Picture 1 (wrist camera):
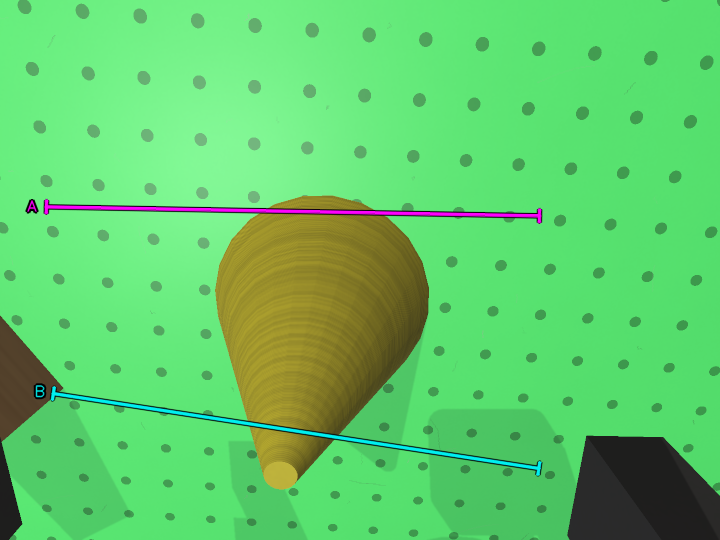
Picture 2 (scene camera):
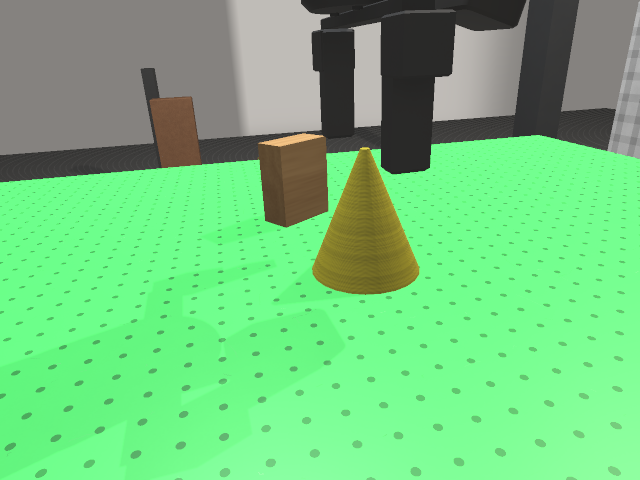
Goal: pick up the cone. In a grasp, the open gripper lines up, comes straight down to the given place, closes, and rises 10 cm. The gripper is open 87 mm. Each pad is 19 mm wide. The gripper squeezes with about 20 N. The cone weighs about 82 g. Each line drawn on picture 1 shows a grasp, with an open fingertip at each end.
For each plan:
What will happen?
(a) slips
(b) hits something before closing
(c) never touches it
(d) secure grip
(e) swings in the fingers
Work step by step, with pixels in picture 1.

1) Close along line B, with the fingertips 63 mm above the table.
Open fingertips: (53, 393) and (538, 468)
Way in: clear.
The fingers overlap it by 11 mm from their tips.
Width at the pads: 12 mm
Once gripped, the pads press on it about 20° from head-on.
Weight: about 82 g
Center of mass: (315, 329), 0 mm horizontally from the middle of where it's gripped
The pads can hold that.
Answer: d
